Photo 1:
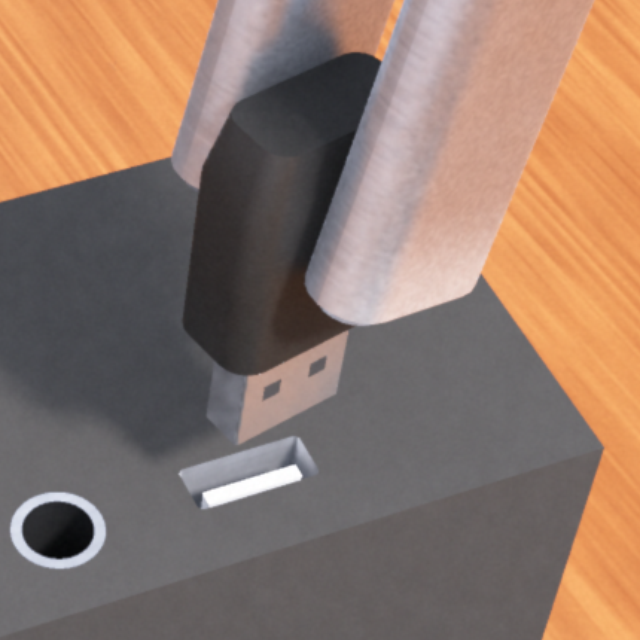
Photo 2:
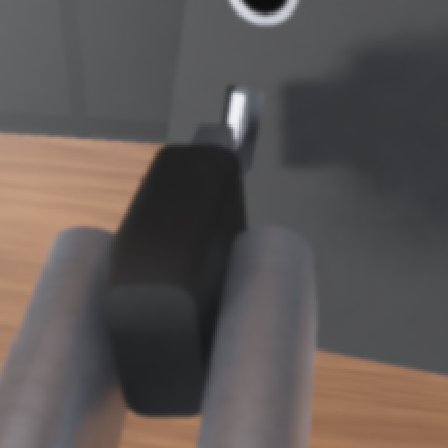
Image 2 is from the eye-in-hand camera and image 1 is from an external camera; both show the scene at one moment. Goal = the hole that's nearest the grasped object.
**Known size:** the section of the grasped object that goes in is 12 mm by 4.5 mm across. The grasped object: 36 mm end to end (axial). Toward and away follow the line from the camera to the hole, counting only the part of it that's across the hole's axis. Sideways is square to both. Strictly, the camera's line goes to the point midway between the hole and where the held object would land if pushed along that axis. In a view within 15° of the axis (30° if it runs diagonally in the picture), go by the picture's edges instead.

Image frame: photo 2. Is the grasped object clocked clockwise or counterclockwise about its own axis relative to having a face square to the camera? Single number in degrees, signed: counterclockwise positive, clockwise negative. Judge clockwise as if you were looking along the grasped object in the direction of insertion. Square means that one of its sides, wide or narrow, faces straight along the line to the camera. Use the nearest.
+21.8
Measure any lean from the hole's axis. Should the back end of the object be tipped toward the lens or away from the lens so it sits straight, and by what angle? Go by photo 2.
Toward the lens, 1.6°
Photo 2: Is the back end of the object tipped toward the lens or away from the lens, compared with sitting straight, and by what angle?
Away from the lens, 1.6°
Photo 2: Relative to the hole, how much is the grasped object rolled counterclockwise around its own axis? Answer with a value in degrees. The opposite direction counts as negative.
+13.6
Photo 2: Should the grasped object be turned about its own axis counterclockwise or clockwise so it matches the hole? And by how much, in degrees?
13.6 degrees clockwise
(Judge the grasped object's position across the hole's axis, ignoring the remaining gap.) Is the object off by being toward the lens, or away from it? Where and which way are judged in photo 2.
Away from the lens, 1.1 mm.
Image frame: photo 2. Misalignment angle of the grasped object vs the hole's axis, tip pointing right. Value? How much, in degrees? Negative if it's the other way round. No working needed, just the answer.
-2.2
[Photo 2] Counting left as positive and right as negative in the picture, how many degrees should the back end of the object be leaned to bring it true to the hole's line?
2.2°
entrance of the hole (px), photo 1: [249, 472]
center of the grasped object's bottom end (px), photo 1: [271, 405]
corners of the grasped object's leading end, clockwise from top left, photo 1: [204, 416], [306, 364], [337, 394], [235, 448]
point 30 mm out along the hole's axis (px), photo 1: [281, 251]
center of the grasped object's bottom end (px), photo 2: [220, 168]
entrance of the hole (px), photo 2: [238, 131]
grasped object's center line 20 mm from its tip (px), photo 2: [191, 256]
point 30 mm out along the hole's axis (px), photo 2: [191, 243]
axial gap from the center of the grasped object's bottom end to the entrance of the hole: 9.8 mm
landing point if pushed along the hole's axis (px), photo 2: [234, 137]
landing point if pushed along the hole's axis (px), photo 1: [261, 472]
